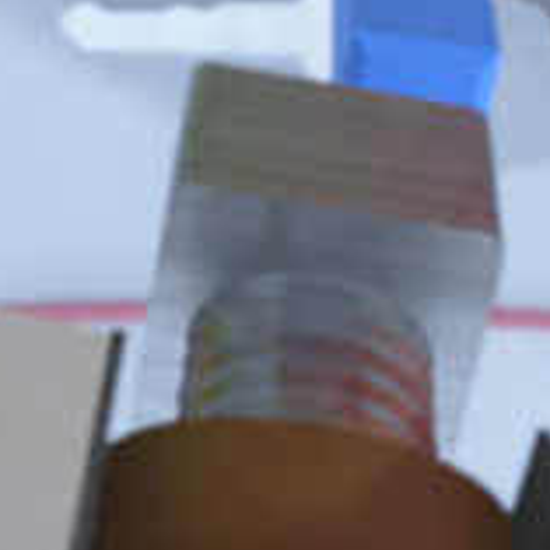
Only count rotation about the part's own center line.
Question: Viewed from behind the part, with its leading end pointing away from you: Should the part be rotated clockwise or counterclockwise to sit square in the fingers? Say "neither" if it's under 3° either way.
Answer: clockwise
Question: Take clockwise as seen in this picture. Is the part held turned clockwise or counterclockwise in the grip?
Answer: counterclockwise
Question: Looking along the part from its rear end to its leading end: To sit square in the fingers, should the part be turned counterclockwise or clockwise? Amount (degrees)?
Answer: 4° clockwise
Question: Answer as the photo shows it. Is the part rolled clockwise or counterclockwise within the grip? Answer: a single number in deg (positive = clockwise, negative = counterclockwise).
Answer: -4
